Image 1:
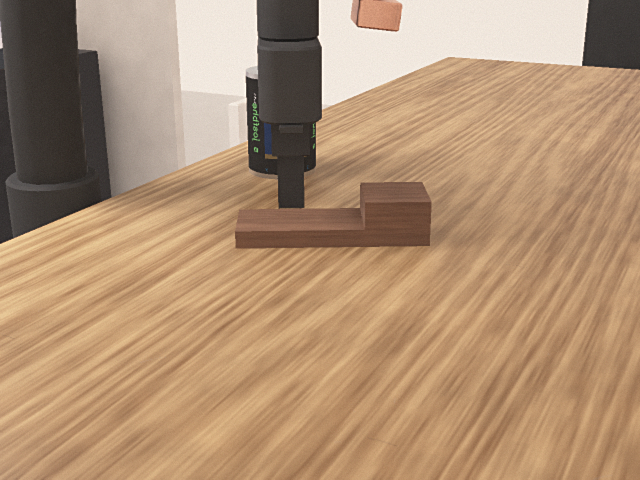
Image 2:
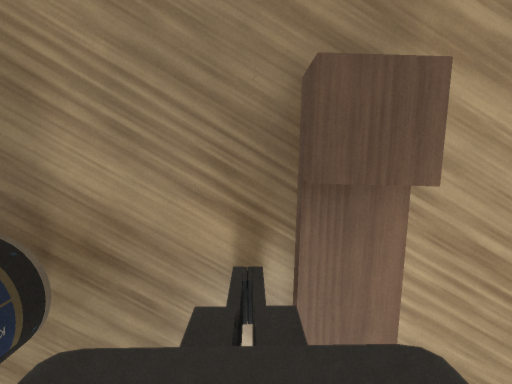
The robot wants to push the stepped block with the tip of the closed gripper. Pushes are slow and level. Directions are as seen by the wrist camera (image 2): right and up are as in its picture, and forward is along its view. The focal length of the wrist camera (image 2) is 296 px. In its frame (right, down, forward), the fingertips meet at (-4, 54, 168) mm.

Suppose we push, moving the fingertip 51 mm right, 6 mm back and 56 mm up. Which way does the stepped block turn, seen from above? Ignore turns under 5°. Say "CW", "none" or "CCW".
none

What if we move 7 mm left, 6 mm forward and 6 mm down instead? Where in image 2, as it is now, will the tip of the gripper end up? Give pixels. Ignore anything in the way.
(237, 292)

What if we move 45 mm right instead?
(327, 286)

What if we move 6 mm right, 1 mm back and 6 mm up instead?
(258, 277)

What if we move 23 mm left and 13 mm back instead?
(202, 294)

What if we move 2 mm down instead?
(248, 290)
